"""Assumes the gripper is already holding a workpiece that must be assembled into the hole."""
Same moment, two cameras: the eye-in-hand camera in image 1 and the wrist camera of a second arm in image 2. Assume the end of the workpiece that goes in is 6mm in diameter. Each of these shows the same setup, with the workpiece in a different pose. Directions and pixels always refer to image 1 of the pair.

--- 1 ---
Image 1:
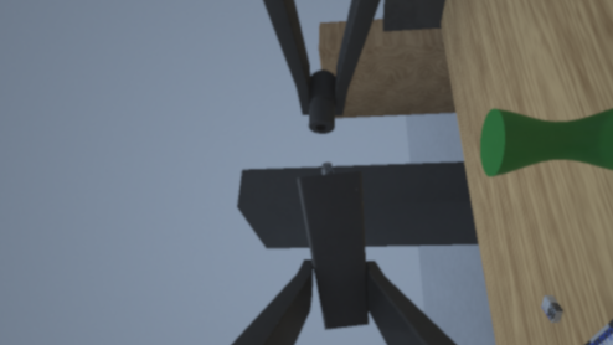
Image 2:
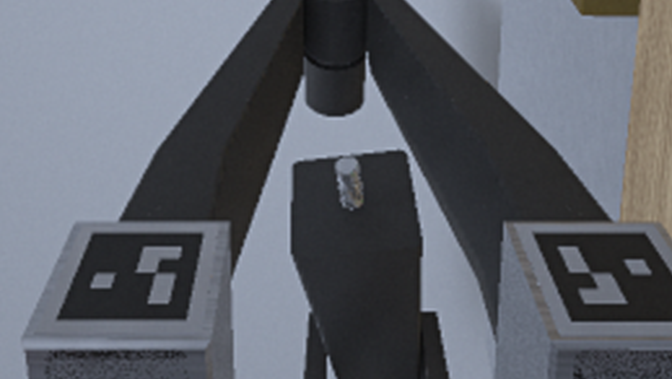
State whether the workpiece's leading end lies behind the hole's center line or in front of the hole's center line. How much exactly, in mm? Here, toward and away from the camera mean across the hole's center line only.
Behind, 1 mm
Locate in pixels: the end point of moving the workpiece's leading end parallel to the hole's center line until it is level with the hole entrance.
(327, 128)
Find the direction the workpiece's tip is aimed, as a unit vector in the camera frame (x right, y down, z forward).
[-0.11, -0.96, 0.24]

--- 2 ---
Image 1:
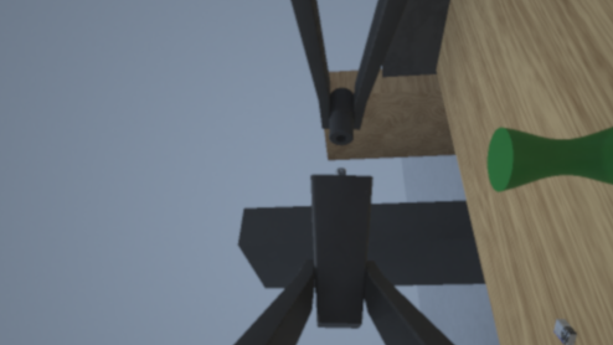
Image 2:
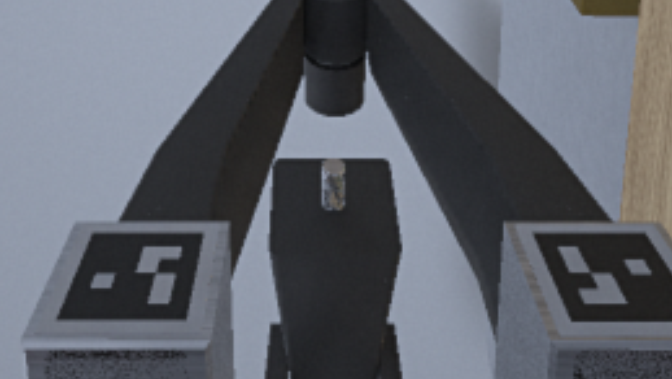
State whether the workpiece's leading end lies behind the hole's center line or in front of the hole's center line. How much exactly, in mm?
0 mm
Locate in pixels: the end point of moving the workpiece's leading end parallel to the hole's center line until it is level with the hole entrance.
(341, 138)
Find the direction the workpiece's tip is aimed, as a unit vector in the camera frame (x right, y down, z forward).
[0.02, -0.93, 0.38]

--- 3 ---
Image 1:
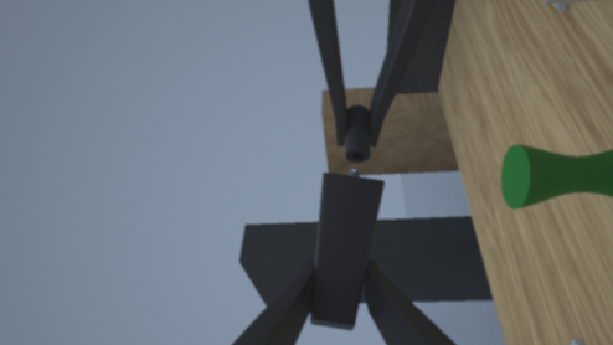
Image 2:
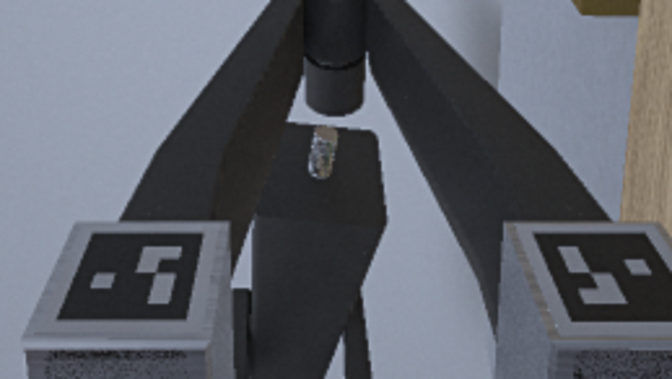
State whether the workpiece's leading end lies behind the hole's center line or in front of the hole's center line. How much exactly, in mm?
0 mm
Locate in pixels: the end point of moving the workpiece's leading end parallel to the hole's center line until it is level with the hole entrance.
(354, 156)
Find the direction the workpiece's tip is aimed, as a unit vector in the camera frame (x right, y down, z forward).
[0.15, -0.91, 0.38]
